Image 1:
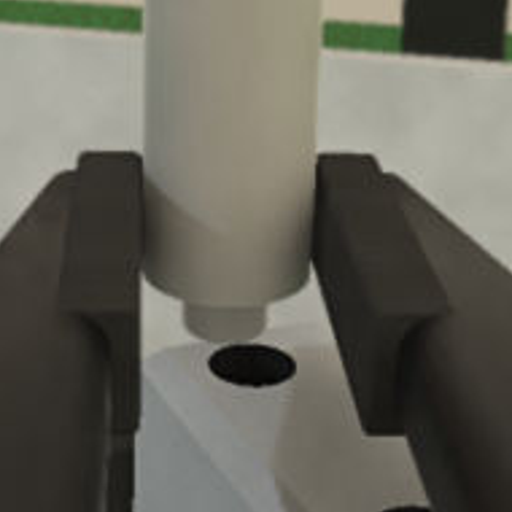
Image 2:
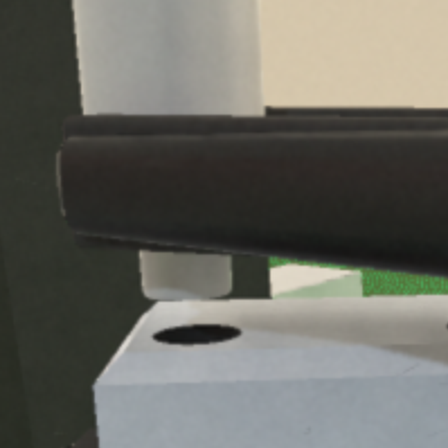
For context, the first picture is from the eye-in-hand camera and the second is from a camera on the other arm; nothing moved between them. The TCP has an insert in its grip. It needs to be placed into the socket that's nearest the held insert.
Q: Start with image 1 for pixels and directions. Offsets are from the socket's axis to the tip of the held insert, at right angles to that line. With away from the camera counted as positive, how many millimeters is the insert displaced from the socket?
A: -1.2 mm

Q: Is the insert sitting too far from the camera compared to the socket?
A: No

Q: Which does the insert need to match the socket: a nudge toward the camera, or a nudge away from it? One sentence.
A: It needs a nudge away from the camera.

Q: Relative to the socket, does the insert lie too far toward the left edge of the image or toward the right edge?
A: It lies too far toward the left edge.
